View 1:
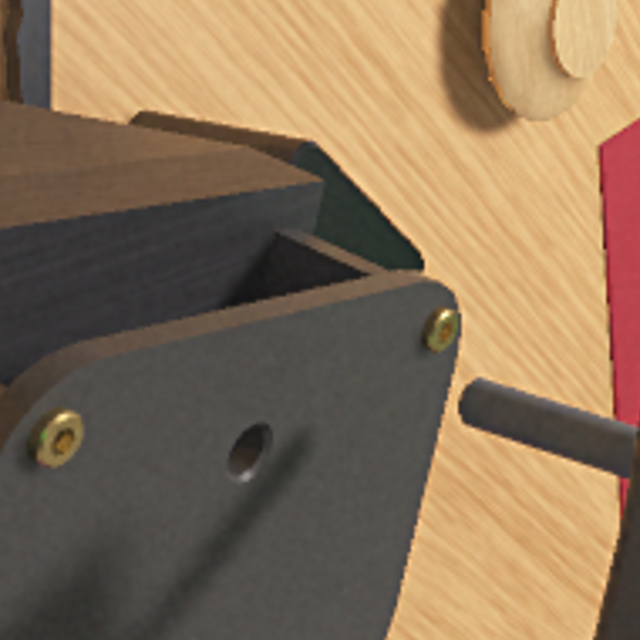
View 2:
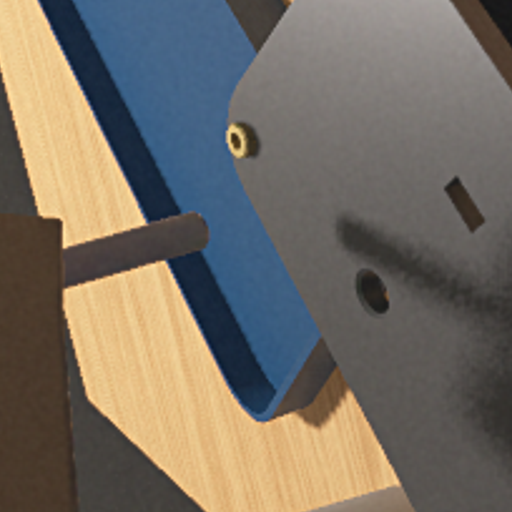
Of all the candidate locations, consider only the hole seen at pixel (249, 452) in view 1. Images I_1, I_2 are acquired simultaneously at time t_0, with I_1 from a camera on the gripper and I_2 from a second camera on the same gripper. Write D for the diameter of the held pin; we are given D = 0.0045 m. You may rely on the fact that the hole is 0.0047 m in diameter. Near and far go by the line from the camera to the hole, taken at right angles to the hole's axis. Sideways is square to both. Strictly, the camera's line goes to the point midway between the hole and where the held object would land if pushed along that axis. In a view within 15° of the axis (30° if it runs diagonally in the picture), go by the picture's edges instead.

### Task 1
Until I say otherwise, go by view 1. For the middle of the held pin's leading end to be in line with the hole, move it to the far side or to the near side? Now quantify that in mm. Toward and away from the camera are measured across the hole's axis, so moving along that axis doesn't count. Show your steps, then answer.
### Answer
View 1: tip at (467, 399), hole at (249, 452)
View 2: tip at (203, 228), hole at (371, 293)
Let g be the gap along the axis, d the offset away from view 1's camera, and s the offset downward in view 1
s ≈ -12.6 mm
In view 1 it looks 14.8 mm out along the axis: 0.83 g + 0.55 d + 0.02 s = 14.8
In view 2 it looks -12.2 mm across the axis (down is positive): -0.98 d + 0.2 s = -12.2
Solving: g = 11.6 mm, d = 9.9 mm
Final answer: 9.9 mm to the near side
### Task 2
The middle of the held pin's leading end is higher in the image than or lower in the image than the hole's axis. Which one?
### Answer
higher
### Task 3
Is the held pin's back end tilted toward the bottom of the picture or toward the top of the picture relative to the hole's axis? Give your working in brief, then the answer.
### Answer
Tip at (467, 399)
10 mm back along its center line: (560, 429)
If it were straight, that would be at (557, 442)
The difference has a component of 13.0 px toward the top of the picture
At about 11.53 px/mm, that's 13.0 / 11.53 = 1.1 mm
Its back end leans asin(1.1 / 10) = 6° that way, so its tip points toward the bottom of the picture
Final answer: up
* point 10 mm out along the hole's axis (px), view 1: (336, 499)
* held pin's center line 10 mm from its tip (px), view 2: (125, 250)
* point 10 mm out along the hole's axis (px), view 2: (296, 315)
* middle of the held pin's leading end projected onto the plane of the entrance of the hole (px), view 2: (285, 207)
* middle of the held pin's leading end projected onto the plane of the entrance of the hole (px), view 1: (370, 352)
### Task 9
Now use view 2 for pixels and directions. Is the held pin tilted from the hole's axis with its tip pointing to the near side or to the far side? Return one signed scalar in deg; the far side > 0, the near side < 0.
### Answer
-7
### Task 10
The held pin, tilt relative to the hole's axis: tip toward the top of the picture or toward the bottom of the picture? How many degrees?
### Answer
1 degree up
